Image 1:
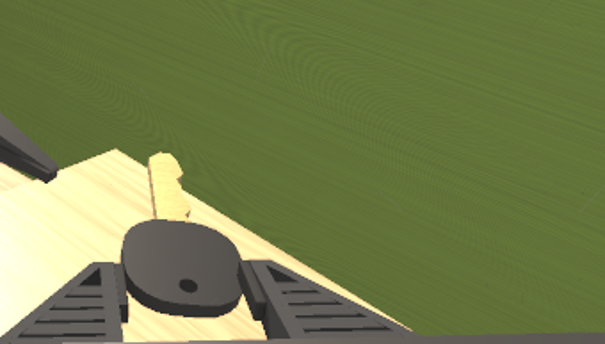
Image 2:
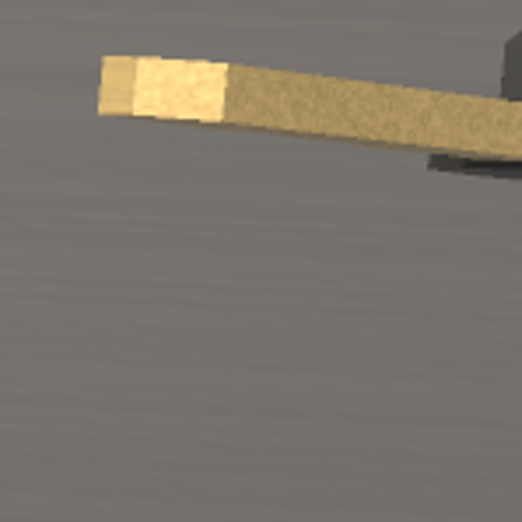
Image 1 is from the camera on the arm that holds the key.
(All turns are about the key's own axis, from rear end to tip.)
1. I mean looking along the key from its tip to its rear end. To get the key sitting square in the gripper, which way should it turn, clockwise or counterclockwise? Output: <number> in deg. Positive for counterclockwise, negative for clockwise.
-8
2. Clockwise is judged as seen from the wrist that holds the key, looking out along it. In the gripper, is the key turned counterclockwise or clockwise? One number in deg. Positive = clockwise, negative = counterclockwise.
8
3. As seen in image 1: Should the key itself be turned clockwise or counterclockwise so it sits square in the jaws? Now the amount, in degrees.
8° counterclockwise
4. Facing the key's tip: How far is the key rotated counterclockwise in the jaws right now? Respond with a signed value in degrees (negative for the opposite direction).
8
